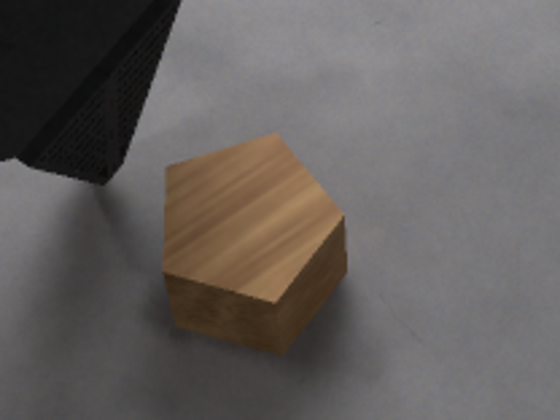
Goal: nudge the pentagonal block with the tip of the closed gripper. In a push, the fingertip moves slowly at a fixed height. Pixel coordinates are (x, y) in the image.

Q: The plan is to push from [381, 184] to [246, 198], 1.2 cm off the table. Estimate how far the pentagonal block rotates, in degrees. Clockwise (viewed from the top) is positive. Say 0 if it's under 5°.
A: -24
